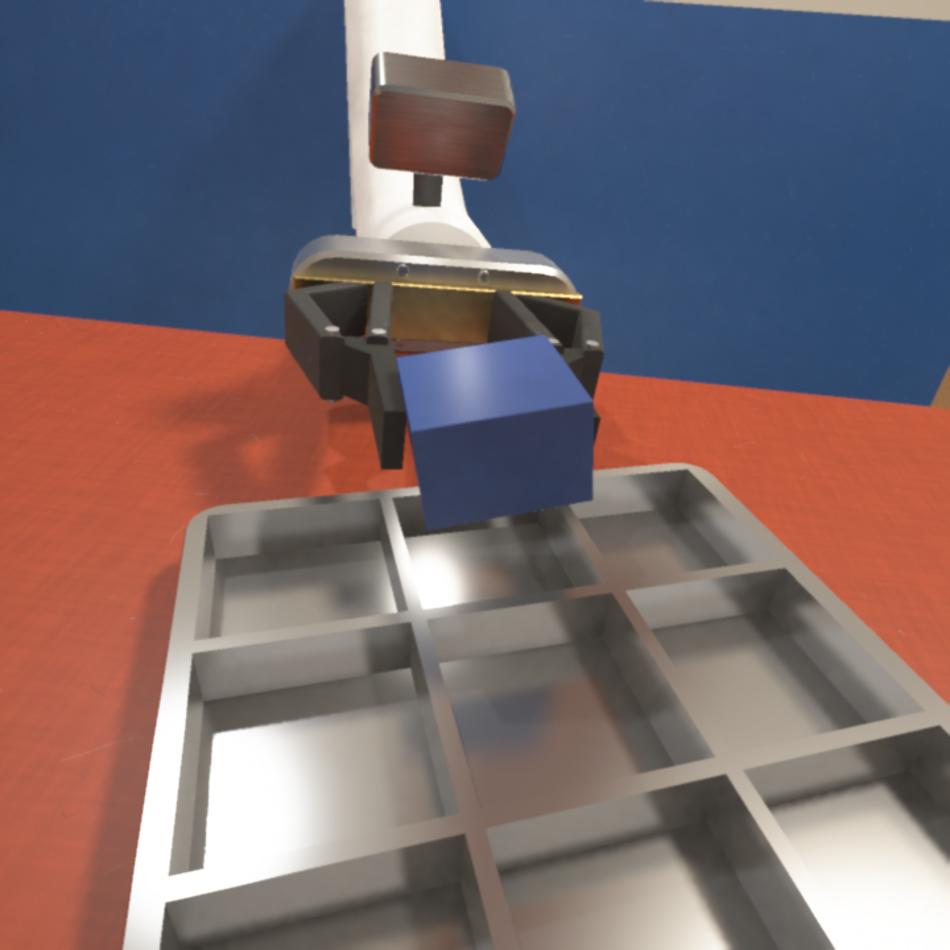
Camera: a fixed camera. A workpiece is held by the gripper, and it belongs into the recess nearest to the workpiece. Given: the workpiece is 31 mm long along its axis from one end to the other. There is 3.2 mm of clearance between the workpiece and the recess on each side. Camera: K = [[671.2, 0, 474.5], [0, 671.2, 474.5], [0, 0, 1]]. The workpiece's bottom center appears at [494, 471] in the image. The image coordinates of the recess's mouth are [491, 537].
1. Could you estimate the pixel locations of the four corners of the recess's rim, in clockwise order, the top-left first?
[392, 497], [543, 482], [606, 583], [423, 608]

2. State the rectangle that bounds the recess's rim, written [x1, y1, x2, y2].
[392, 482, 606, 608]

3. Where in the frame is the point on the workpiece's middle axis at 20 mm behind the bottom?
[489, 412]

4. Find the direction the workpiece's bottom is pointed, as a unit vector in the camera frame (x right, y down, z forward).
[0.09, 0.83, 0.55]

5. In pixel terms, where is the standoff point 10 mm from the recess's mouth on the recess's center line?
[493, 510]

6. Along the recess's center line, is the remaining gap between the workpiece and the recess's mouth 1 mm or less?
No

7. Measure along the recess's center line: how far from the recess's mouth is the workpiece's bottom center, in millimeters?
19.0 mm

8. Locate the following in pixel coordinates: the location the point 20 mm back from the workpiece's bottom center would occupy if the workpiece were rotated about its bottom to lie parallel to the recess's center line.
[499, 411]

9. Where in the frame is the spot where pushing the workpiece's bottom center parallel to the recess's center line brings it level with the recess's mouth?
[489, 522]

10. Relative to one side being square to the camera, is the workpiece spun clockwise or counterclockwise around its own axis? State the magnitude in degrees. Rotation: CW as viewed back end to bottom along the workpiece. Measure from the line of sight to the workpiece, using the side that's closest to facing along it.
9° counterclockwise

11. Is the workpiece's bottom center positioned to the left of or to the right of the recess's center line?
Left

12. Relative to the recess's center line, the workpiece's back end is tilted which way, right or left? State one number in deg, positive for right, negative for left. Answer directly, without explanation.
-9

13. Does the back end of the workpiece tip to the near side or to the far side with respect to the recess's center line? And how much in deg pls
2° to the near side

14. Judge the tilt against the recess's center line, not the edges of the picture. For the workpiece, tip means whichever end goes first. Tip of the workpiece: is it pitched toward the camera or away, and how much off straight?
Away, 2°

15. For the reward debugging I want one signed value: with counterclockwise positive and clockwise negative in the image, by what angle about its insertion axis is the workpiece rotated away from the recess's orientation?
-5°

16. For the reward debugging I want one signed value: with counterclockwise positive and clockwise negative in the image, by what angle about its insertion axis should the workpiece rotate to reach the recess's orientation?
5°

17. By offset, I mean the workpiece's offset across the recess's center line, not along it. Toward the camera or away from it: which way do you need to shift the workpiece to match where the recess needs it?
Toward
